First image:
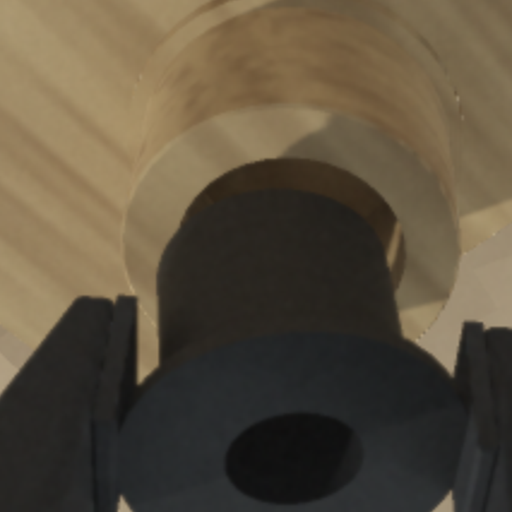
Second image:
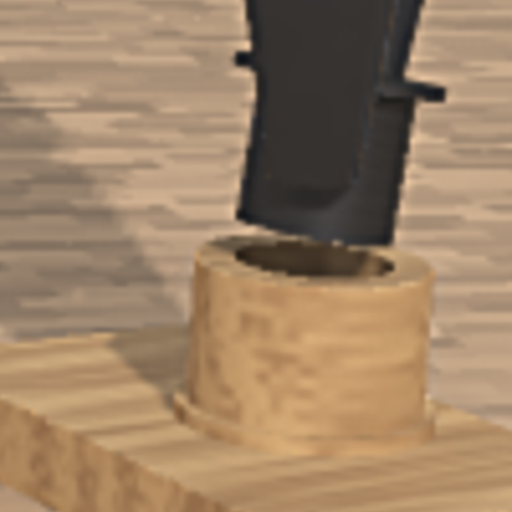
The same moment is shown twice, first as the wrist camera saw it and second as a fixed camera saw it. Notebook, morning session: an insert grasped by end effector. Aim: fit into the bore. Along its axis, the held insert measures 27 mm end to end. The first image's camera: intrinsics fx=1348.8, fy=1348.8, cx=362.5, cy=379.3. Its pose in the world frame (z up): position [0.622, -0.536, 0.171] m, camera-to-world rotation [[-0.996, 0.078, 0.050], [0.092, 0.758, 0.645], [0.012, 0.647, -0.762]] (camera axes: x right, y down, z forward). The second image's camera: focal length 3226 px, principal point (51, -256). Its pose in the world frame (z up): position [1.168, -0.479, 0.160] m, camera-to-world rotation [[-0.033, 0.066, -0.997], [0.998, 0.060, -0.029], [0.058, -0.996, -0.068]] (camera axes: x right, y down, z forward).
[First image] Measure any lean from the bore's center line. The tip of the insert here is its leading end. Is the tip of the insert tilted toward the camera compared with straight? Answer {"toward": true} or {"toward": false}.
{"toward": true}
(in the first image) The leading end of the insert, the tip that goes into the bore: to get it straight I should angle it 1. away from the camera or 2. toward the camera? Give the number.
1
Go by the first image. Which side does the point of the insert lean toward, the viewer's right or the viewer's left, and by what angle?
The viewer's left, 7°
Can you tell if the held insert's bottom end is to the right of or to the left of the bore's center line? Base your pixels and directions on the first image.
Left
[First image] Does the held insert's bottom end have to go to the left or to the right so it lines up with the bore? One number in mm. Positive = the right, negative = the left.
2
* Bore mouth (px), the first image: (291, 257)
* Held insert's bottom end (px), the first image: (273, 281)
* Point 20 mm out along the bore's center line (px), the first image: (285, 366)
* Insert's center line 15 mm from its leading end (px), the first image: (284, 375)
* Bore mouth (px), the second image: (314, 260)
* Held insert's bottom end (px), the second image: (313, 231)
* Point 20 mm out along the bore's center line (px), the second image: (321, 141)
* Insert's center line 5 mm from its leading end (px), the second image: (318, 201)
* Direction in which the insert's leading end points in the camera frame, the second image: [-0.17, 0.98, -0.03]
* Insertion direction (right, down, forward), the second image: [-0.06, 1.00, 0.07]
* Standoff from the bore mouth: 5 mm
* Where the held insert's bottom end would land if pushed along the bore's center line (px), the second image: (311, 262)
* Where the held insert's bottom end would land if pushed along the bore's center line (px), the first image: (275, 254)
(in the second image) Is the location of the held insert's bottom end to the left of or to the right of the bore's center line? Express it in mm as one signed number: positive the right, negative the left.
0
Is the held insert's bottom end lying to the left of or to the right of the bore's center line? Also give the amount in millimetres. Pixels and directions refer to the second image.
0 mm
